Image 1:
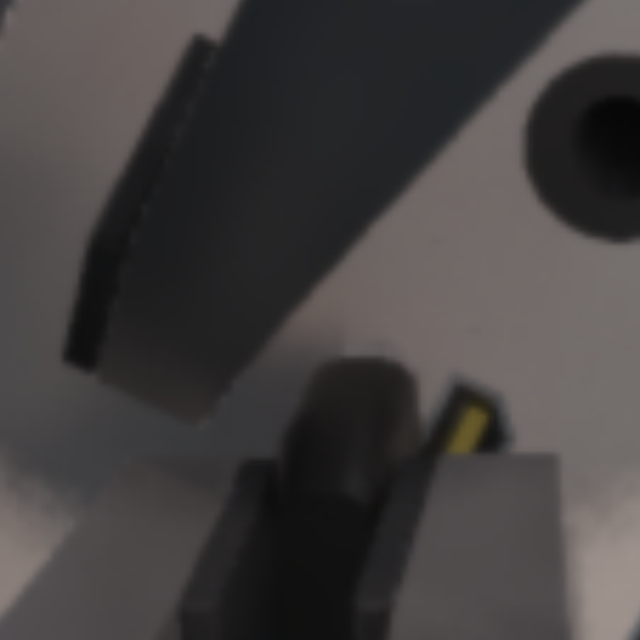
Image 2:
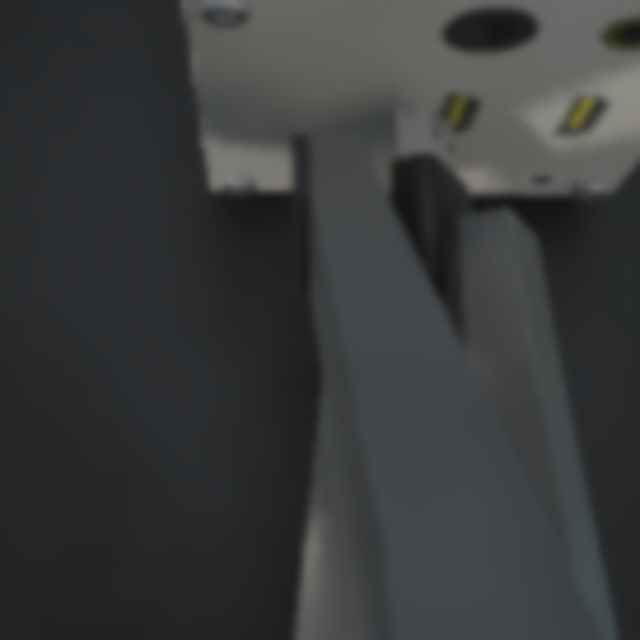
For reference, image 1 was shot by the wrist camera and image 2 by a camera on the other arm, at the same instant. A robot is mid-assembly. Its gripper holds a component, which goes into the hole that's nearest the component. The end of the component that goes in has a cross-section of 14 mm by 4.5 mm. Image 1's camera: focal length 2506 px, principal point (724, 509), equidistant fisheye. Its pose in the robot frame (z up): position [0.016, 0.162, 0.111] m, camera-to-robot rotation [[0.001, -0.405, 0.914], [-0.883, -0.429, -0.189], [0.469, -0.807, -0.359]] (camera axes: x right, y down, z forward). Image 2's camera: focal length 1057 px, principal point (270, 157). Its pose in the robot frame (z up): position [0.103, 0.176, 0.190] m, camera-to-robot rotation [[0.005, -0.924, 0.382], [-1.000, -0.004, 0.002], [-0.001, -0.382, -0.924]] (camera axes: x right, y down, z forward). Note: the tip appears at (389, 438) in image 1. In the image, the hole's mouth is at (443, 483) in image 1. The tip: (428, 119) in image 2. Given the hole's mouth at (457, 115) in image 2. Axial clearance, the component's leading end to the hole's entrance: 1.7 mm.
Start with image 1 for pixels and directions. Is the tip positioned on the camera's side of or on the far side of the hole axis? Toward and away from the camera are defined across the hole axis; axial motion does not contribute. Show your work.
Image 1: tip at (389, 438), hole at (443, 483)
Image 2: tip at (428, 119), hole at (457, 115)
Let g be the gap along the axis, d the offset away from image 1's camera, and s the offset to the right in image 1
s ≈ -4.4 mm
In image 1 it looks -1.9 mm out along the axis: 0.41 g + 0.91 d + 0.03 s = -1.9
In image 2 it looks 0.4 mm out along the axis: 0.91 g + 0.42 d + 0.01 s = 0.4
Solving: g = 1.7 mm, d = -2.7 mm
So: camera's side

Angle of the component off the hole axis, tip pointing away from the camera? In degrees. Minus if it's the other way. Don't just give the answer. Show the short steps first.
If it were straight, the component would be seen about 23° from end-on
It's seen about 23° from end-on
Its tail end leans 23 - 23 = 0°
So: 0

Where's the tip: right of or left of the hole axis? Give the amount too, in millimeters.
4.4 mm left

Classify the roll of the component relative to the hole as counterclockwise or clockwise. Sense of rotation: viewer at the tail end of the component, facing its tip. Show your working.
Across its tip, its midline runs from (355, 438) to (422, 437)
Matched to the hole, that would run from (358, 423) to (419, 453)
So it's rolled about 29° counterclockwise
So: counterclockwise
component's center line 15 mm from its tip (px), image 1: (357, 528)
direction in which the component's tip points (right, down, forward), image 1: [0.01, -0.39, 0.92]
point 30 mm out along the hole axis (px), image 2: (468, 304)
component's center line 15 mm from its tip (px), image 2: (433, 212)
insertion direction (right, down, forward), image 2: [0.02, -0.92, 0.38]
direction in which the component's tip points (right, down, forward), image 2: [0.02, -0.92, 0.39]
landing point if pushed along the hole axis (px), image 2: (428, 109)
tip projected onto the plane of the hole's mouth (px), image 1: (392, 428)
